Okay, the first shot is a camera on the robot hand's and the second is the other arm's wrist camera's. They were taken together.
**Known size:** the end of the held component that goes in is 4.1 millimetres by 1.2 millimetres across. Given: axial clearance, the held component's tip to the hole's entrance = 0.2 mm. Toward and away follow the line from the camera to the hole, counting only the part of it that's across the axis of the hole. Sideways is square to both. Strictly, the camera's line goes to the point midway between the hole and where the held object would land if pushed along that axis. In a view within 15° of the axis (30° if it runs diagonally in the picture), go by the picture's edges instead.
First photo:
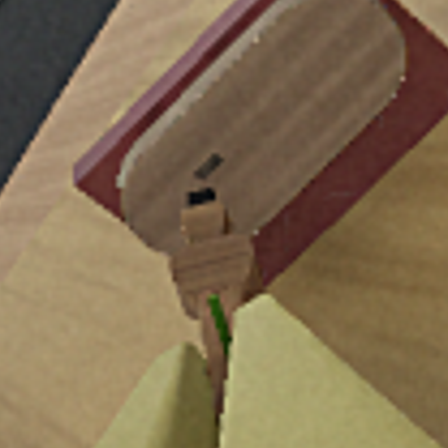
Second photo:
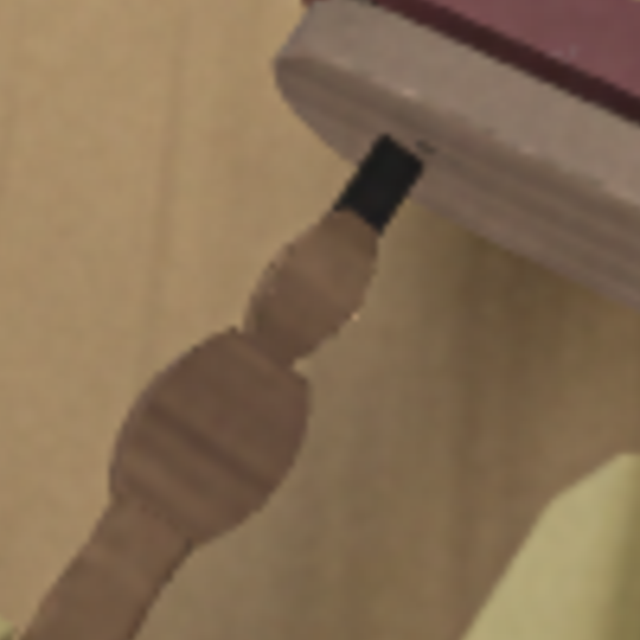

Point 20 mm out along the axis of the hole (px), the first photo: (227, 238)

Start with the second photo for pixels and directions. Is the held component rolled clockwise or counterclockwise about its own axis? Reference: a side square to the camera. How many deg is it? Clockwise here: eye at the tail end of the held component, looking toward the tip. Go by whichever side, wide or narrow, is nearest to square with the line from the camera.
Hard to tell from this view: probably between 49.0° clockwise and 6.0° counterclockwise. A closer look or another angle would help.
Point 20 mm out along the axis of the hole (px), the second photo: (286, 400)
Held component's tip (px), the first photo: (200, 193)
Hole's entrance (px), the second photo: (444, 157)
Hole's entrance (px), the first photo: (208, 167)
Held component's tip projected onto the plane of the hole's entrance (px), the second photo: (404, 147)

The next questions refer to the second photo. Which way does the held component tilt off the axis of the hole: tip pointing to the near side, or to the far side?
Far side

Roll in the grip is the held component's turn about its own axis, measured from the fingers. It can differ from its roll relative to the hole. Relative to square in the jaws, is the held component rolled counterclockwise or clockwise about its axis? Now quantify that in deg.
Hard to tell from this view: probably between 35.0° clockwise and 6.0° counterclockwise. I'd look again from closer, or from another side.

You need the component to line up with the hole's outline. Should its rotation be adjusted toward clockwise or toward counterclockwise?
It should be adjusted toward counterclockwise.

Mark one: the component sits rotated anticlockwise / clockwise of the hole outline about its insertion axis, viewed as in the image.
clockwise
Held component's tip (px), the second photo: (403, 150)

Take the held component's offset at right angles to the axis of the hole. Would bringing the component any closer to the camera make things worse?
No

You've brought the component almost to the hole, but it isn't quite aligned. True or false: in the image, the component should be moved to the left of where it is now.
False
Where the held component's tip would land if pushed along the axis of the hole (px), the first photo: (200, 193)

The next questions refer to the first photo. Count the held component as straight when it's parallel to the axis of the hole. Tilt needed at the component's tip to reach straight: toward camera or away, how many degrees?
Toward, 3.2°

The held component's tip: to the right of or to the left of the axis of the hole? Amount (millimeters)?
2 mm left

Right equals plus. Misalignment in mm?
-2 mm
